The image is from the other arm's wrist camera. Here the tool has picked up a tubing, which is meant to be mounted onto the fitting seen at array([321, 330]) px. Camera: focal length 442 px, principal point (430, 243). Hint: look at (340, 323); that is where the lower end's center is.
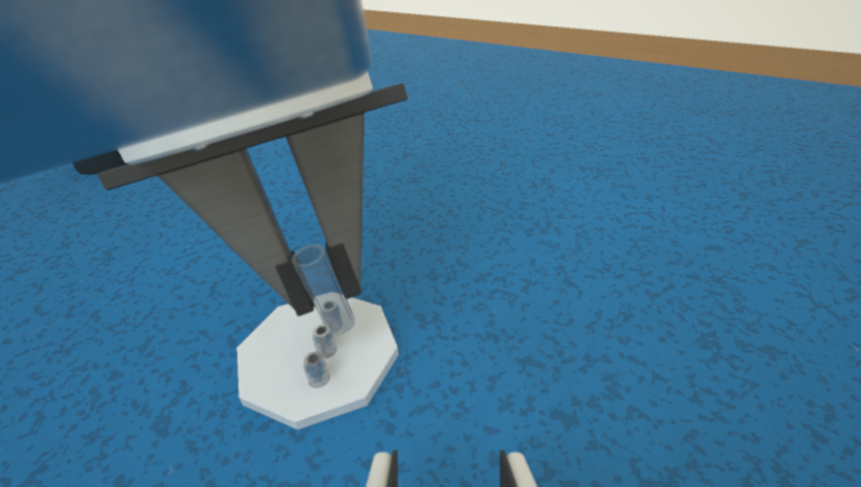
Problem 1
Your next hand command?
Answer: Swing the tubing's rear end 9° right, pivoting on its lower end. Move the tubing 0.0085 m left and 0.0033 m away from the camera. Then push it straight on.
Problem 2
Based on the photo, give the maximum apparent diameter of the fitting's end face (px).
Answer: 17
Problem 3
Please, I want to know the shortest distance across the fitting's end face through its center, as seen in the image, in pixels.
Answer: 12
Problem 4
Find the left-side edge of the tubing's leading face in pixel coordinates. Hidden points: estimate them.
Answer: (326, 329)
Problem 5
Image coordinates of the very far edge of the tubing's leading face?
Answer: (338, 313)
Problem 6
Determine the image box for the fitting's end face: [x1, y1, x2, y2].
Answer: [312, 324, 329, 336]
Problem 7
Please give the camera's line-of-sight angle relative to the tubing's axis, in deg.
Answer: 45
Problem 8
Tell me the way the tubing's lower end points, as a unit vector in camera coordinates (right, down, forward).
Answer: [0.18, 0.76, 0.63]
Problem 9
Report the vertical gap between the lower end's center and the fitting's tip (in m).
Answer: 0.0041
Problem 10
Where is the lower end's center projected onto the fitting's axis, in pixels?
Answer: (319, 323)
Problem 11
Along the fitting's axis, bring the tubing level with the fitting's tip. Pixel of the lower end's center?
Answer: (342, 330)
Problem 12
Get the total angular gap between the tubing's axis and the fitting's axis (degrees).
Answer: 9
